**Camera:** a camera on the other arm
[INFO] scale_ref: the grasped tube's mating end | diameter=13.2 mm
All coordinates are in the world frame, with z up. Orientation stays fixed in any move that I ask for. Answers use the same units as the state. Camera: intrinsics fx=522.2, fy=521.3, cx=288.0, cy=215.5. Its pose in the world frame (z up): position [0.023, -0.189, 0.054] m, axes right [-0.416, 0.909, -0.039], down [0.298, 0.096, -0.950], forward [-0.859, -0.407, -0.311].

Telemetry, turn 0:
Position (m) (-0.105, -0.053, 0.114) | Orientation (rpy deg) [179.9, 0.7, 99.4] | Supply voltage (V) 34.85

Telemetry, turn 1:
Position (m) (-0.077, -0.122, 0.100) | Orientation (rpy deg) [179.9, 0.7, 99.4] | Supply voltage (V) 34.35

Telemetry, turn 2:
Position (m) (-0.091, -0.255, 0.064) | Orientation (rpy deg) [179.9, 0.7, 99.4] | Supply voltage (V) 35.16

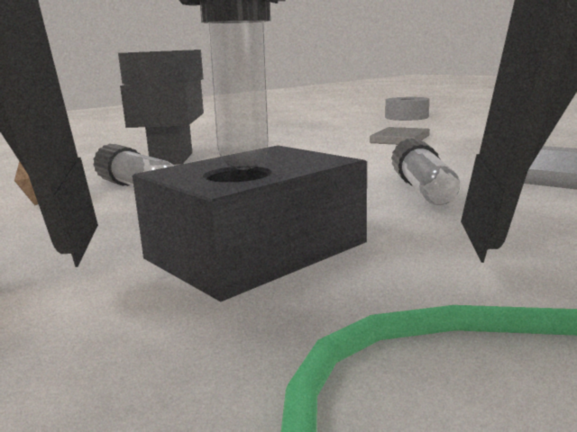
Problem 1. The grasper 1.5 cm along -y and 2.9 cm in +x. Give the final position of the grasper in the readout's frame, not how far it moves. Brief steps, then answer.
Now at (-0.091, -0.255, 0.064)
Move by (0.029, -0.015, 0.000)
x: -0.091 + 0.029 = -0.062
y: -0.255 - 0.015 = -0.270
z: 0.064 + 0.000 = 0.064
Answer: (-0.062, -0.270, 0.064)

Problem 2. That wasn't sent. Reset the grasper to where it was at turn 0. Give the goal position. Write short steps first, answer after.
Now at (-0.091, -0.255, 0.064)
Move by (-0.014, 0.202, 0.050)
x: -0.091 - 0.014 = -0.105
y: -0.255 + 0.202 = -0.053
z: 0.064 + 0.050 = 0.114
Answer: (-0.105, -0.053, 0.114)
